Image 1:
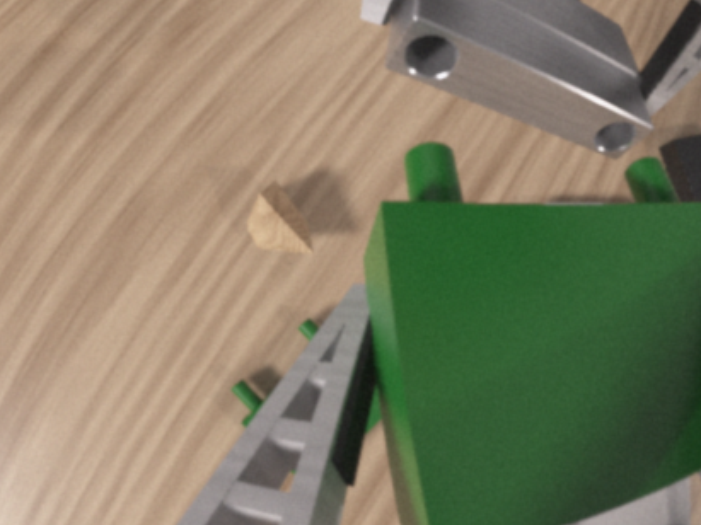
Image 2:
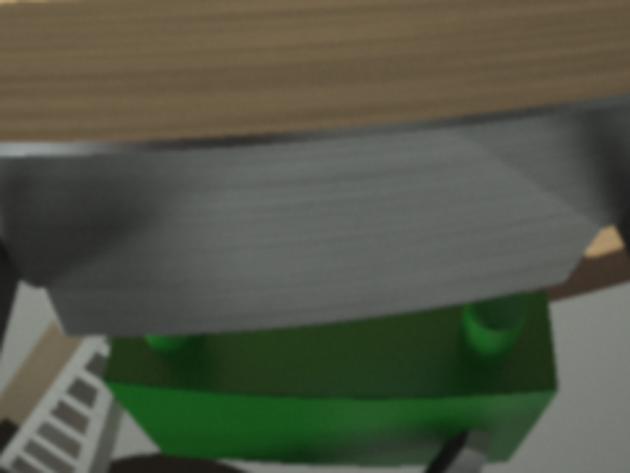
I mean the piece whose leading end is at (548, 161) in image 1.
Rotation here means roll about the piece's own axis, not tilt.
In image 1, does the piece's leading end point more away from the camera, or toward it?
Away

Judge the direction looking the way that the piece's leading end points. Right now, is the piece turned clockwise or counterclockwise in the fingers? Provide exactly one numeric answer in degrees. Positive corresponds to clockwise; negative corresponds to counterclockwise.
22
